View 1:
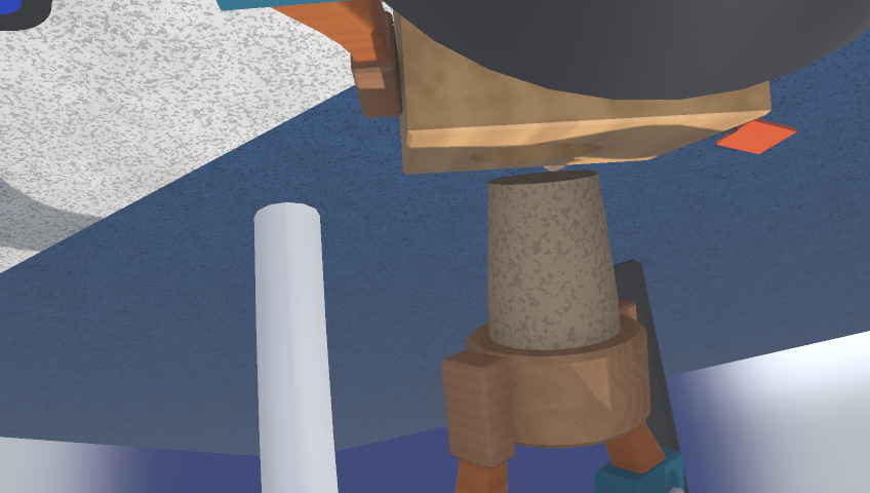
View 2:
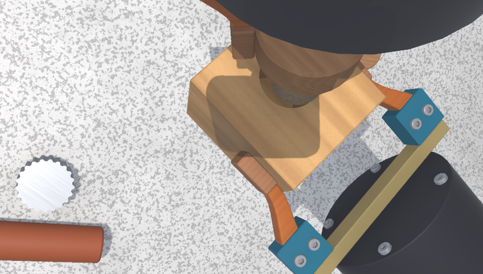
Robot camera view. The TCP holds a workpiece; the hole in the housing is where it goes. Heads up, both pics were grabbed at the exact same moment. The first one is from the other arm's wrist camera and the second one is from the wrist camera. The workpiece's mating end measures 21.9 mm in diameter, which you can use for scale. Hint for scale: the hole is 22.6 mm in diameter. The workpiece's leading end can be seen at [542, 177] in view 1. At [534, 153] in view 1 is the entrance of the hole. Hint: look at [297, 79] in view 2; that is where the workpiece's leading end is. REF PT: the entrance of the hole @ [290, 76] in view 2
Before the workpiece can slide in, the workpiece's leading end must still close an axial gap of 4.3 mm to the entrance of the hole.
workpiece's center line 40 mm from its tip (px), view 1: [560, 405]
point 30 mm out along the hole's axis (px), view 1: [546, 330]
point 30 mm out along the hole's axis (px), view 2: [315, 48]
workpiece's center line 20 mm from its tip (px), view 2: [304, 55]
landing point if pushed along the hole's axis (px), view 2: [294, 83]
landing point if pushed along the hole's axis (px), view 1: [541, 151]
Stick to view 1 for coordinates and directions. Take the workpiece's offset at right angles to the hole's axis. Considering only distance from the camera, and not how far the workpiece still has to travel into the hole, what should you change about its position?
Move it farther from the camera
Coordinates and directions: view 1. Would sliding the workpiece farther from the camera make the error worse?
No
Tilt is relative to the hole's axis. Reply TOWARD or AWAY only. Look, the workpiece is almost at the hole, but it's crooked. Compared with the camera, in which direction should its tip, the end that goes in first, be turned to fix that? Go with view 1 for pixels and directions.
AWAY
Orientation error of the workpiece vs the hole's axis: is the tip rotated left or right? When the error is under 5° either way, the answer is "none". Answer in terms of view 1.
none
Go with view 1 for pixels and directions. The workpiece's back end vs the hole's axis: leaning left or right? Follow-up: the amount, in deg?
right, 1°
